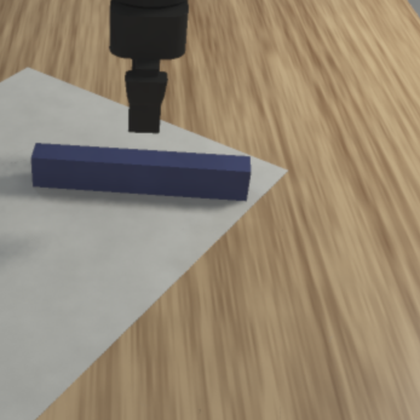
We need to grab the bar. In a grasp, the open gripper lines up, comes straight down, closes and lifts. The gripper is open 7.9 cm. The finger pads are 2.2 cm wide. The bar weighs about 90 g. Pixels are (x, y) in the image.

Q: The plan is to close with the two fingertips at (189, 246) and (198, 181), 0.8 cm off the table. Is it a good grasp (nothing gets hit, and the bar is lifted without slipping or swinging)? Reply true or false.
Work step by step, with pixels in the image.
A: Way in: a finger hits the bar at (212, 161).
Answer: false
